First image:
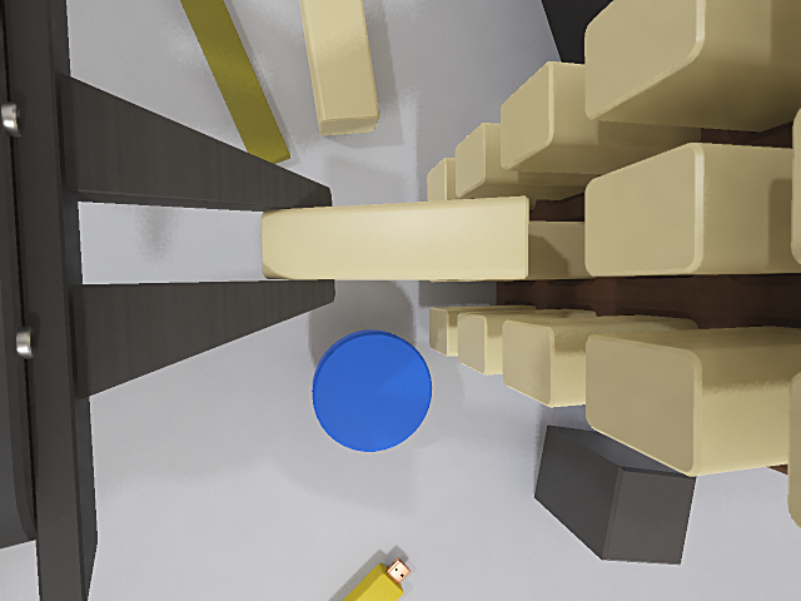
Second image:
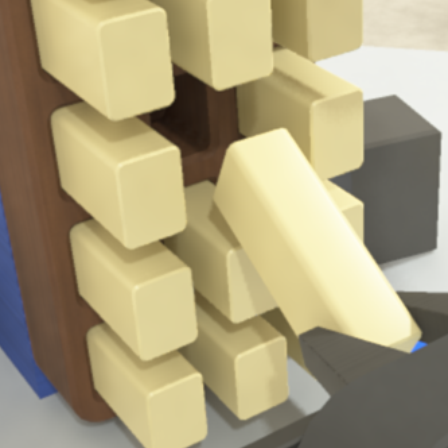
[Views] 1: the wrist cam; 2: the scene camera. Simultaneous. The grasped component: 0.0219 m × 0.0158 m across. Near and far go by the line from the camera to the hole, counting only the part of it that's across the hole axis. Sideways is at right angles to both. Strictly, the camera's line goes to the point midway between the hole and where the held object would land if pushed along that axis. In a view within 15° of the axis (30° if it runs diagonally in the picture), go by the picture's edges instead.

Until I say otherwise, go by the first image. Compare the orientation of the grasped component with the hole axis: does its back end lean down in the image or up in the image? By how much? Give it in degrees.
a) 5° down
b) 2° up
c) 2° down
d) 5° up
c

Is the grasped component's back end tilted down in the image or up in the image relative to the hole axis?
down

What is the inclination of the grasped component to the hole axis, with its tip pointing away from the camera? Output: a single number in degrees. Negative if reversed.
-28

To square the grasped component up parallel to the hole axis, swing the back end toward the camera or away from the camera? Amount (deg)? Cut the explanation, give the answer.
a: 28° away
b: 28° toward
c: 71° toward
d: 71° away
b

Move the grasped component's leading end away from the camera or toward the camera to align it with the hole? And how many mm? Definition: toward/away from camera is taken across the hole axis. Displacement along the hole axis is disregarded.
away, 0.3 mm
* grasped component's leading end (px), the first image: x=527, y=241
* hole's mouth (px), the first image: x=649, y=242
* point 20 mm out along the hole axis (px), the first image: x=571, y=241
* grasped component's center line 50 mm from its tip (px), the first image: x=315, y=247
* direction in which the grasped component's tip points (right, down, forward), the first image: [0.96, 0.01, -0.28]
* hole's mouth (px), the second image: x=183, y=119
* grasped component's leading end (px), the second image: x=248, y=163
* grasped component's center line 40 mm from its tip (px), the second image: x=336, y=301
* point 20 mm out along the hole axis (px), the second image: x=224, y=148
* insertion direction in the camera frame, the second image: [-0.57, -0.42, 0.70]
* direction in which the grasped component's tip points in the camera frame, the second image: [-0.50, -0.78, 0.38]
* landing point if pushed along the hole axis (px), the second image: x=183, y=118
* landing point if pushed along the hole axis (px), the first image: x=650, y=242

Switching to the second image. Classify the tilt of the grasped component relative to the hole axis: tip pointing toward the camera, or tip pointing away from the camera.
toward

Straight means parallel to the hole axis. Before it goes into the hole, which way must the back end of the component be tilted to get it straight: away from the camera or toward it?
The back end must be tilted 20° toward the camera.
